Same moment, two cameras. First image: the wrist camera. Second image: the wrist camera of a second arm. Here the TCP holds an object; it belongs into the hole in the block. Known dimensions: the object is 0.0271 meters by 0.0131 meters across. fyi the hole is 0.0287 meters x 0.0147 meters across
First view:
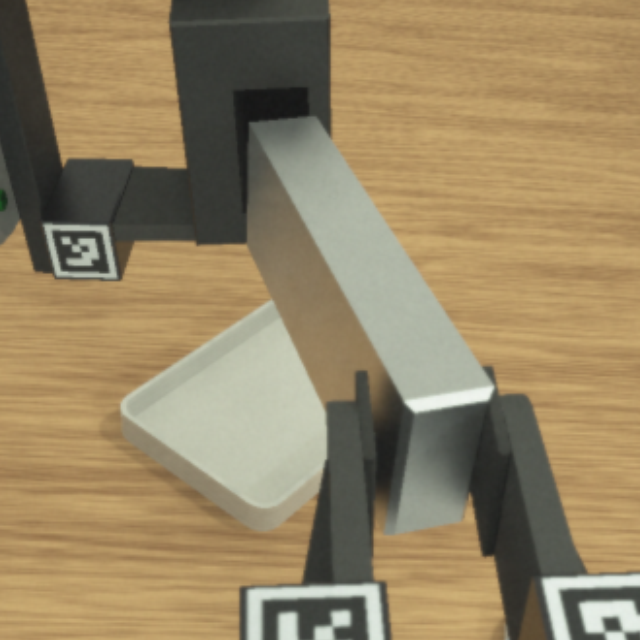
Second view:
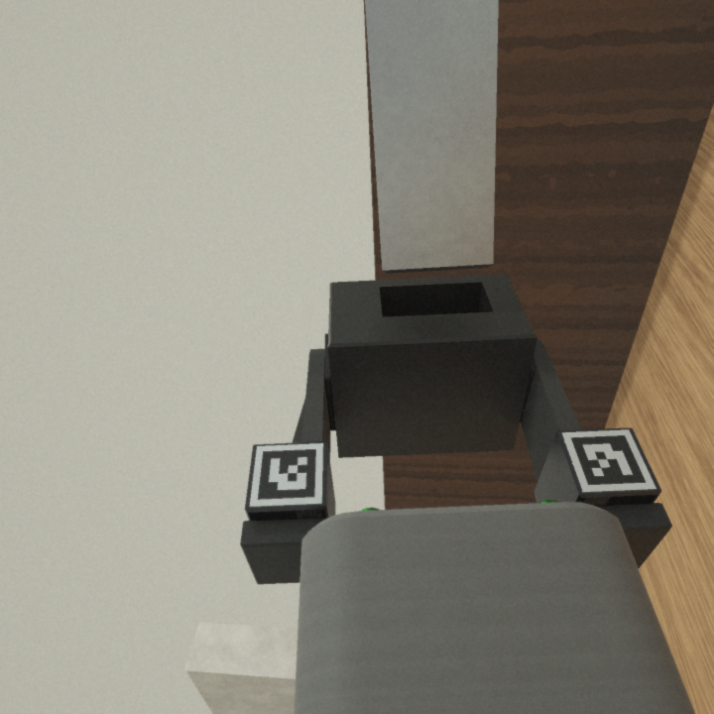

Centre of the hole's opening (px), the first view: (273, 153)
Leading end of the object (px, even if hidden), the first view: (278, 180)
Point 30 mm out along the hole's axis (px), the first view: (275, 240)
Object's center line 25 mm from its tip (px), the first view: (316, 248)
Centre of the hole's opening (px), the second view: (434, 298)
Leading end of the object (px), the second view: (435, 265)
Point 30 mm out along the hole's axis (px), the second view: (440, 190)
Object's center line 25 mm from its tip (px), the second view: (433, 162)
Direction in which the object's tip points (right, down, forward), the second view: [0.08, 0.91, 0.40]
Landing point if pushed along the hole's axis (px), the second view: (433, 297)
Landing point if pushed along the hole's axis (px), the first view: (277, 153)
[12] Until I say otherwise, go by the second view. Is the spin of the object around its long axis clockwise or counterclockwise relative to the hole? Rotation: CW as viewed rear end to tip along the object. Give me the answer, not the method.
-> Clockwise
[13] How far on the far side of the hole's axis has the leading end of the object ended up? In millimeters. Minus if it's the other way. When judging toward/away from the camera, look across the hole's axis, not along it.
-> 0.8
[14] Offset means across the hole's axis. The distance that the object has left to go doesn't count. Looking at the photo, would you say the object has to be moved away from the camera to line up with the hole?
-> No
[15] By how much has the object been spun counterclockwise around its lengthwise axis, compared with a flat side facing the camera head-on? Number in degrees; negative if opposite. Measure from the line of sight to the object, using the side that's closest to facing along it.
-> 2.6
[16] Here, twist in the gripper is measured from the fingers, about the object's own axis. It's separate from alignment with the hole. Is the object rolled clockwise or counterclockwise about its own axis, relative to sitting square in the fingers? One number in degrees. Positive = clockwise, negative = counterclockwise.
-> 4.7
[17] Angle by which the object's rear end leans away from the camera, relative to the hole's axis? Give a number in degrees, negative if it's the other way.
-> 14.9
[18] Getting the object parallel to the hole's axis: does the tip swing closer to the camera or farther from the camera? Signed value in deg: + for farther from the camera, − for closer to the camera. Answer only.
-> 14.9
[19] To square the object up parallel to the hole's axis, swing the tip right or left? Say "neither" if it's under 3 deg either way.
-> Left
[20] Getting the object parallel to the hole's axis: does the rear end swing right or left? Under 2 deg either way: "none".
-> Right
